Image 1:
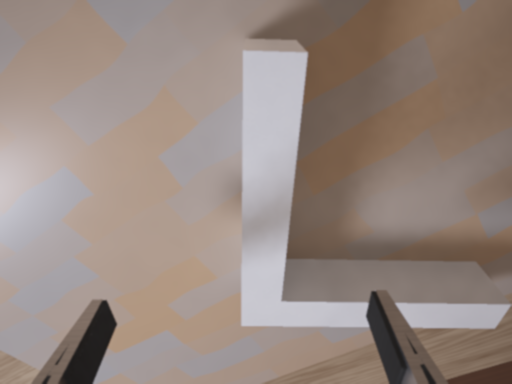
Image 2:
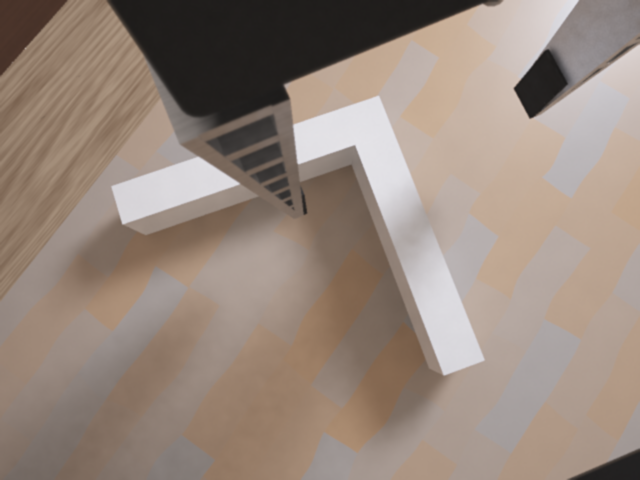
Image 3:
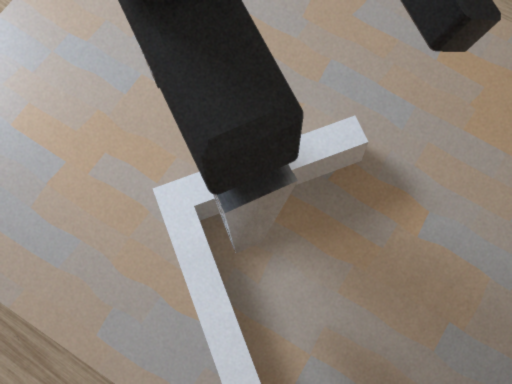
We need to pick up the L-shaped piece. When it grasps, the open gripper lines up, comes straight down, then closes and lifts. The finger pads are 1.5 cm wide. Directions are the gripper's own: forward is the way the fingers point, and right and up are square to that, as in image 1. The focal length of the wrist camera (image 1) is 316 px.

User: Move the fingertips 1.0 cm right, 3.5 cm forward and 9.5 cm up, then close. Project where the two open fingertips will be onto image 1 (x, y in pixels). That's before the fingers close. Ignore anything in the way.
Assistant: (101, 37) and (407, 23)

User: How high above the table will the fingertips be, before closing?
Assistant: 0.8 cm

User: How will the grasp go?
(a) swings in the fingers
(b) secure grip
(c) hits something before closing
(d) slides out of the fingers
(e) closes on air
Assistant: b
